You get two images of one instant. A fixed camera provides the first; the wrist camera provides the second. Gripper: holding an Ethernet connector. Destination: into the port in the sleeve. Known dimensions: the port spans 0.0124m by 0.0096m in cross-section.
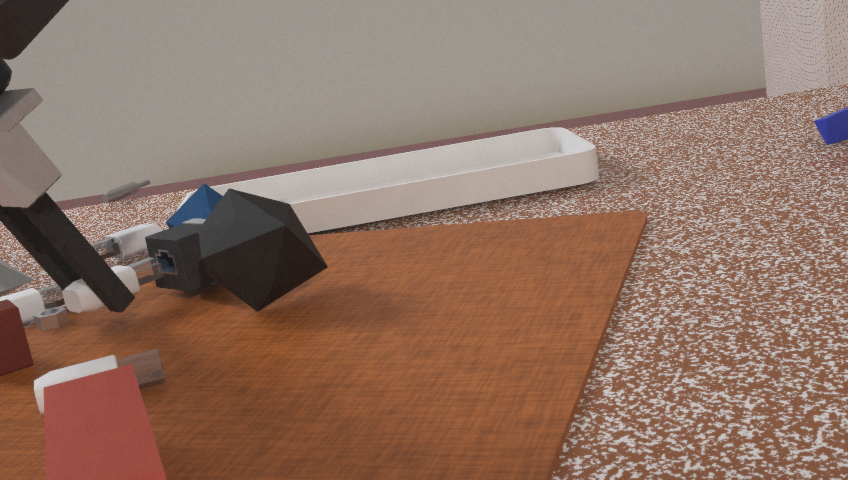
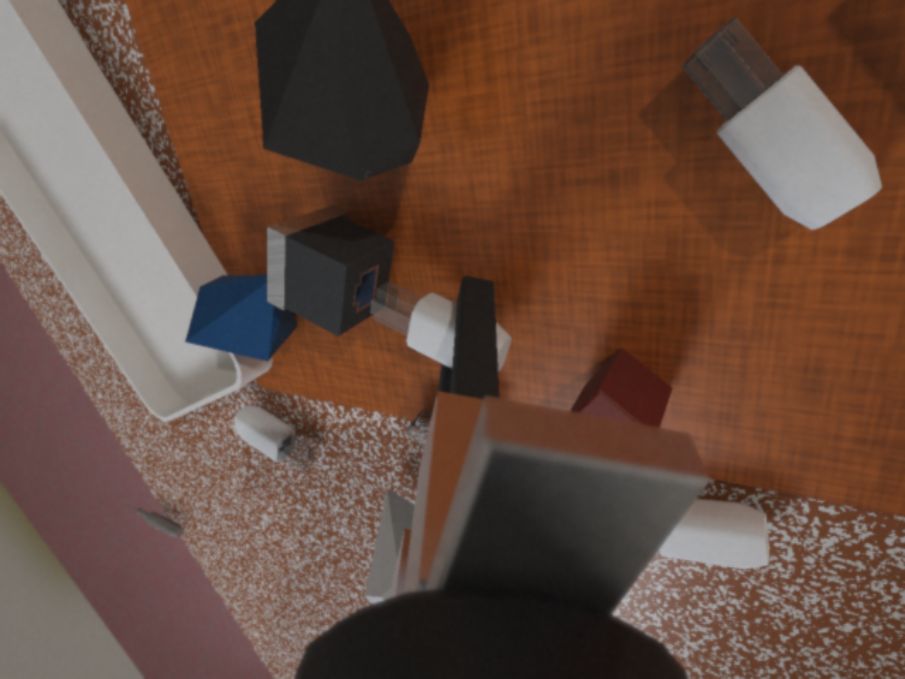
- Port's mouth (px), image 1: [166, 264]
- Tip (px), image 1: [155, 268]
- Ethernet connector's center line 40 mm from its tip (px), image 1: [79, 298]
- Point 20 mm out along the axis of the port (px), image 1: [130, 278]
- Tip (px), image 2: [380, 299]
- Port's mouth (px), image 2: [367, 288]
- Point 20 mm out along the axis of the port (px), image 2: [419, 314]
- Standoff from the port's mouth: 4.9 mm
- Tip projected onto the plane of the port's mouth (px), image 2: [368, 293]
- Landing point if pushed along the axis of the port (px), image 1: [163, 265]
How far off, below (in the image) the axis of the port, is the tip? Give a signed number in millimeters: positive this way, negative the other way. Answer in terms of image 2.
+1.4
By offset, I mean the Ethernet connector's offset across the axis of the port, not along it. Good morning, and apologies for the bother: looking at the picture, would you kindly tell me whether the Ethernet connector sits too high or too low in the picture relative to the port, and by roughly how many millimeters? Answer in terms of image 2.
Too low, by 1.4 mm
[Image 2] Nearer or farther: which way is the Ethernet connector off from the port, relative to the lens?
Farther
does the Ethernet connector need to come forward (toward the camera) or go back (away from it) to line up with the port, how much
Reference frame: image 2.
forward, 1.9 mm
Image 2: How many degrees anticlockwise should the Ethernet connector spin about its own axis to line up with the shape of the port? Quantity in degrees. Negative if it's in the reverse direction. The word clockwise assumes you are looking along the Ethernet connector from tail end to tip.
0
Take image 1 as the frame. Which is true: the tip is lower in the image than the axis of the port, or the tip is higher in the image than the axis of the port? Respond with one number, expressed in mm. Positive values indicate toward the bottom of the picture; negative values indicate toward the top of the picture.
+0.1
